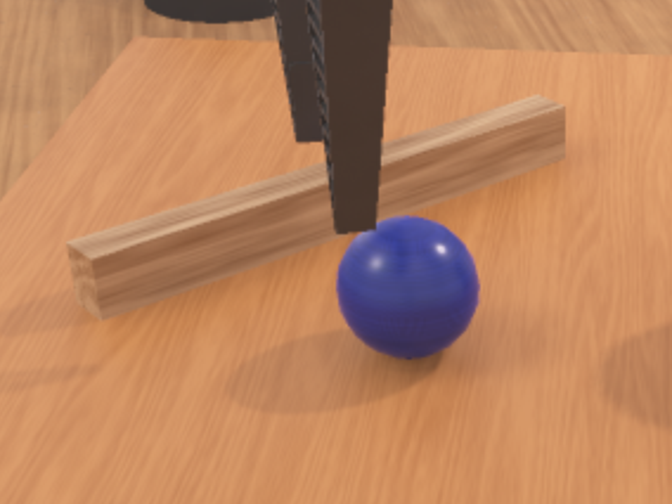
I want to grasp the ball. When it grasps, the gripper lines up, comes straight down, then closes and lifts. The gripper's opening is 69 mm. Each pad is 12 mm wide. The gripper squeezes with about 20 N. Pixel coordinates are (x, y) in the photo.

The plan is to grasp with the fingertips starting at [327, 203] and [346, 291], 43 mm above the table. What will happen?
The fingers miss it, and close on air.
